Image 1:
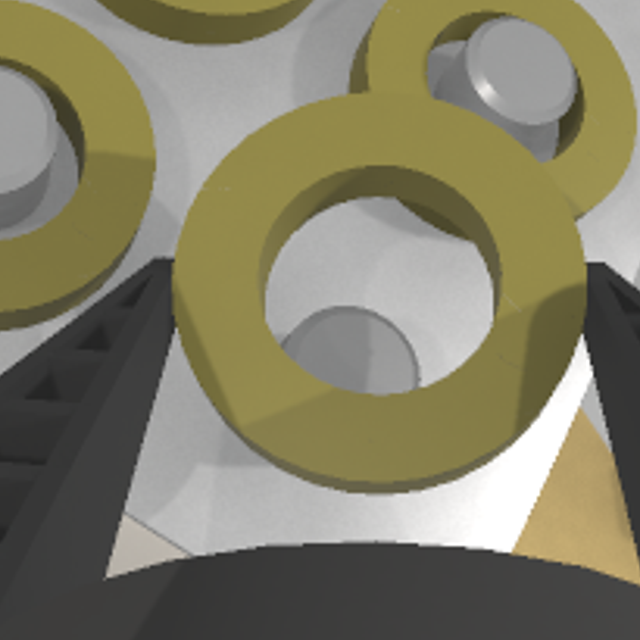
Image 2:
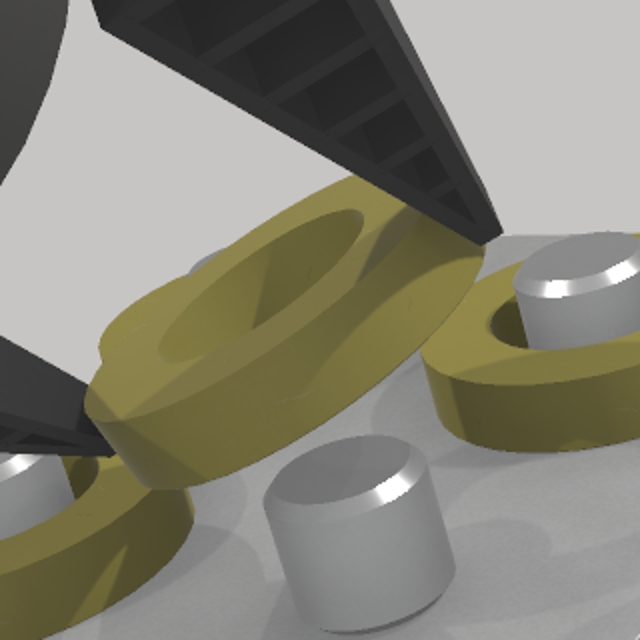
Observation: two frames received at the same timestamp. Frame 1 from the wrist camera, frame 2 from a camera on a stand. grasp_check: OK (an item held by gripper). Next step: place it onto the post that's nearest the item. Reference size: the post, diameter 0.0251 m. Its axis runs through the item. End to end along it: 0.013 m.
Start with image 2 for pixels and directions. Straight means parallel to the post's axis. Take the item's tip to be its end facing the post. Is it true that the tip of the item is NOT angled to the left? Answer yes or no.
yes

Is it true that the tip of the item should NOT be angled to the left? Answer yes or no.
no

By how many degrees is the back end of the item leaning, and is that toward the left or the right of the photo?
18°, toward the left.

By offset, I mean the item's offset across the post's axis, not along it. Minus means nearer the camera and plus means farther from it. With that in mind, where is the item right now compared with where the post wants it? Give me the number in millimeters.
+7.3 mm

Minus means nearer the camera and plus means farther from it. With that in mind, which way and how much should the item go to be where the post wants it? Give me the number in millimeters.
-7.3 mm

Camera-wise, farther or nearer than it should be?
Farther
